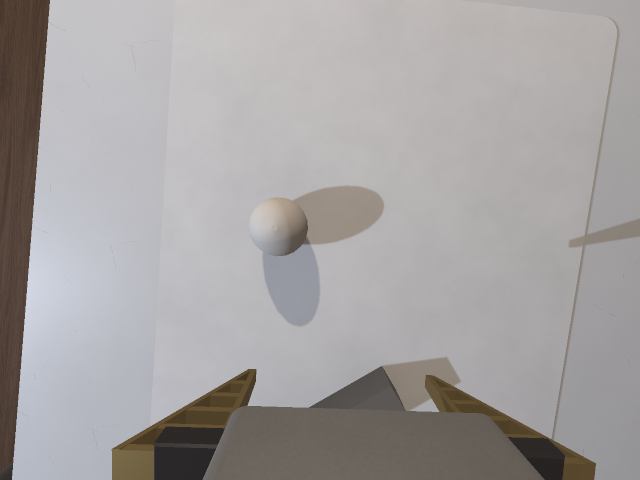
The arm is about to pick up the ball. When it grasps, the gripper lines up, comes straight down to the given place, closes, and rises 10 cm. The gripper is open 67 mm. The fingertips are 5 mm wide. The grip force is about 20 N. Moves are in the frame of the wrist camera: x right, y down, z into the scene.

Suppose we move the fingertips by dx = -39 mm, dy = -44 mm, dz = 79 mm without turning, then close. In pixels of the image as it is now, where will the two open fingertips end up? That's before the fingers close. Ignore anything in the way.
[224, 253] and [324, 257]

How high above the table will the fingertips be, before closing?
30 mm

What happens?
A finger catches its edge, and pushes it aside.
